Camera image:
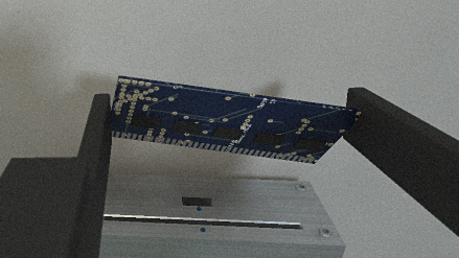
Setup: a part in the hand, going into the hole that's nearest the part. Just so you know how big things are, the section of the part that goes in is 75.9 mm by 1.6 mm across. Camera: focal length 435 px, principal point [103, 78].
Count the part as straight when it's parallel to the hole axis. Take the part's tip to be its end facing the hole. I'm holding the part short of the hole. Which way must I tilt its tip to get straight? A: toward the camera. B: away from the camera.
A
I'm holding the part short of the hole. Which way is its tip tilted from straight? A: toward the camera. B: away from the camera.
B
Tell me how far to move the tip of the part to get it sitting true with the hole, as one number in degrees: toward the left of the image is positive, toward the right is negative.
-13°
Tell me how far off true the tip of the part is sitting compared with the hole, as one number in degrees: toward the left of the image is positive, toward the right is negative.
13°
